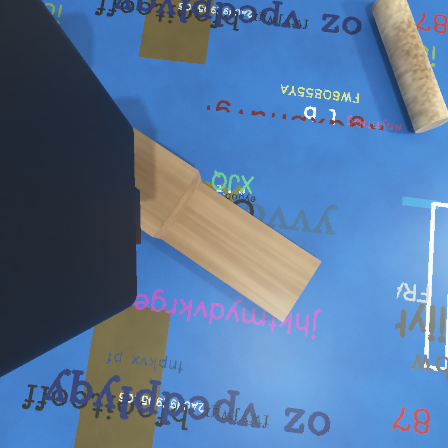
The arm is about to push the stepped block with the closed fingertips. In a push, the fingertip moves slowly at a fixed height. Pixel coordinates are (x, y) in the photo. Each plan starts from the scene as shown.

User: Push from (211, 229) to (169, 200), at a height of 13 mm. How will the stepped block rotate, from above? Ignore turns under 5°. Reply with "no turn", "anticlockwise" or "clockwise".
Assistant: no turn

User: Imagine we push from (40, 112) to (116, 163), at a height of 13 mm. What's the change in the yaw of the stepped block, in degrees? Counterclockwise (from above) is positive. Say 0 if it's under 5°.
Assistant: 0

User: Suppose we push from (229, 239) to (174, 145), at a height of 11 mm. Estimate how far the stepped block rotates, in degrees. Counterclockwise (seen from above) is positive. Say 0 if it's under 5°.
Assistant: 27

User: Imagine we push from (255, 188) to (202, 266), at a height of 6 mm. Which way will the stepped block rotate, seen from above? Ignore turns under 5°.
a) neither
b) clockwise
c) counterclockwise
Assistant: b

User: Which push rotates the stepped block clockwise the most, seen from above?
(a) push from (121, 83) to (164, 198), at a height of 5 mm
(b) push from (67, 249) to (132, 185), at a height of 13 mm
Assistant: (b)

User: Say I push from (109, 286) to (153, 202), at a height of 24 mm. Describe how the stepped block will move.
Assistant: It slides along with almost no turn.

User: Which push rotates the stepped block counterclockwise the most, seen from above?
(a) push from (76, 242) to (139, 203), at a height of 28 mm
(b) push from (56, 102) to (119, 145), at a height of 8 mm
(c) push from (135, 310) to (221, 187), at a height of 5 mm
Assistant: (c)

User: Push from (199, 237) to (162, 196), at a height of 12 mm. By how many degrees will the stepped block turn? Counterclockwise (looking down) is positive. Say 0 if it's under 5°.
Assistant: 0
